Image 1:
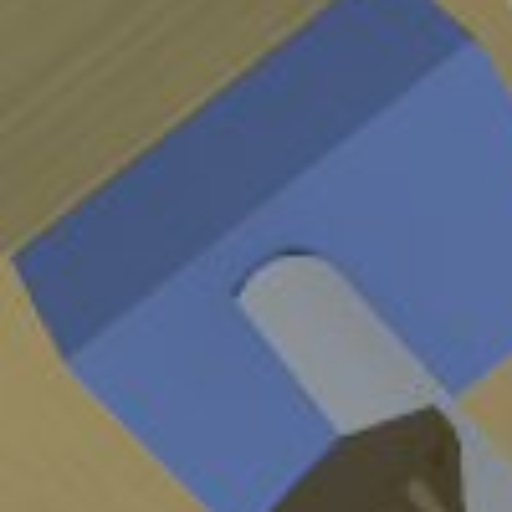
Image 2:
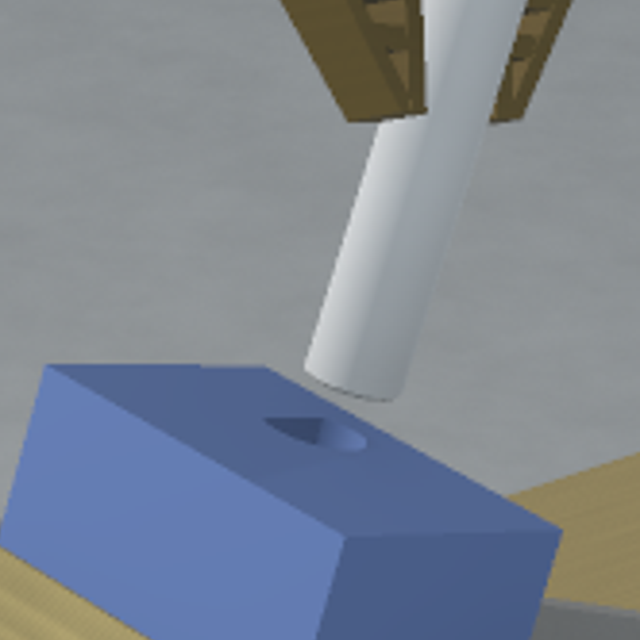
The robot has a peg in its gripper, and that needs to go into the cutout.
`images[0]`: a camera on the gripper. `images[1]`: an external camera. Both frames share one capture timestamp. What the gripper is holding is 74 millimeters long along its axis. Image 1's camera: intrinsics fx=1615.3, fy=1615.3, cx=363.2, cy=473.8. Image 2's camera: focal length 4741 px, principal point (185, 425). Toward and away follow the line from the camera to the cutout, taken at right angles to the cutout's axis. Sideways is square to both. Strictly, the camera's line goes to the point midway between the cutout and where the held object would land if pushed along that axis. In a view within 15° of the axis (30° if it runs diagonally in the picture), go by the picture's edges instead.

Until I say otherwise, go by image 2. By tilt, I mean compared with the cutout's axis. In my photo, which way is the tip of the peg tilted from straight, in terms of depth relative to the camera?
Away from the camera

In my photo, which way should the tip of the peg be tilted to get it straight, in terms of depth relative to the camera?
Toward the camera

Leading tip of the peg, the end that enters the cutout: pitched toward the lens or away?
Away

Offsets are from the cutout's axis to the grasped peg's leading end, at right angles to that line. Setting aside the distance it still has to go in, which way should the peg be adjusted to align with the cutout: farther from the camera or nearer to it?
Nearer

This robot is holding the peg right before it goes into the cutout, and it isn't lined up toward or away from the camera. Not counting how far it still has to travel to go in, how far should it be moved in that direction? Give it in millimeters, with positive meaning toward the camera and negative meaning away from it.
+3.2 mm

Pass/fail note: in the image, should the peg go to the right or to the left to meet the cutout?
To the left

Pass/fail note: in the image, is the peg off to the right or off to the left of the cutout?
Off to the right

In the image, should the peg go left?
Yes
